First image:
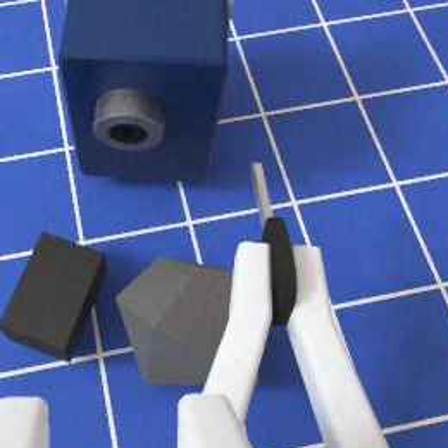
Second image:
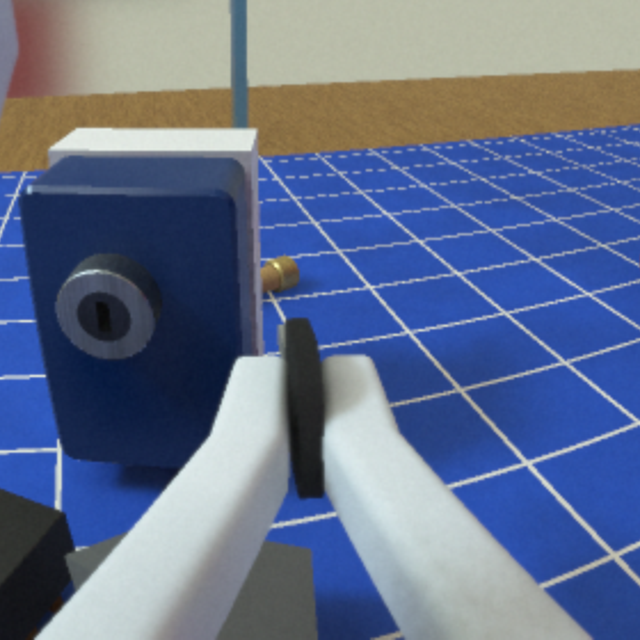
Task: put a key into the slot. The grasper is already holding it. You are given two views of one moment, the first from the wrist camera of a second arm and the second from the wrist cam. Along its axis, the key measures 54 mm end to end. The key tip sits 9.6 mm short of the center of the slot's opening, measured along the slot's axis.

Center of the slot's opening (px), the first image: [128, 133]
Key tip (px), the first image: [254, 164]
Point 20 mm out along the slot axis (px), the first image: [123, 186]
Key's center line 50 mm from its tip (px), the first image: [282, 301]
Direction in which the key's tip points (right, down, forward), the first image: [-0.03, -0.72, 0.69]
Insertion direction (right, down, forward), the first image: [0.07, -0.86, 0.51]
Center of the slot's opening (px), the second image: [103, 317]
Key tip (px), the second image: [283, 337]
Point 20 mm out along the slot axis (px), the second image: [80, 361]
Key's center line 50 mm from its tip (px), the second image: [309, 430]
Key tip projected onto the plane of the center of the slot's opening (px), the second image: [284, 316]
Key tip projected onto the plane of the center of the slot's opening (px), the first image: [254, 138]
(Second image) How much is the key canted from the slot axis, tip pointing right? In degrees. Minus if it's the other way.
-1.1
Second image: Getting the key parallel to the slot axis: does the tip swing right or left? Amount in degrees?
Right, 1.1°
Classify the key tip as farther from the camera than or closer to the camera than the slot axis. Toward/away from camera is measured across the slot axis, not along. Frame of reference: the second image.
Closer
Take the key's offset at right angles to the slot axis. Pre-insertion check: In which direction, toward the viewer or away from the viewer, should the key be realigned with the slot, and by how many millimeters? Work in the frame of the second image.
Away from the viewer, 15 mm
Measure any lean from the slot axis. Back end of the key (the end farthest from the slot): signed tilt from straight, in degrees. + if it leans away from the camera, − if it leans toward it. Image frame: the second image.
-14.7°
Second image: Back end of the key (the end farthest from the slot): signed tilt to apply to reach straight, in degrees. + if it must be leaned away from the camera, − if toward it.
14.7°
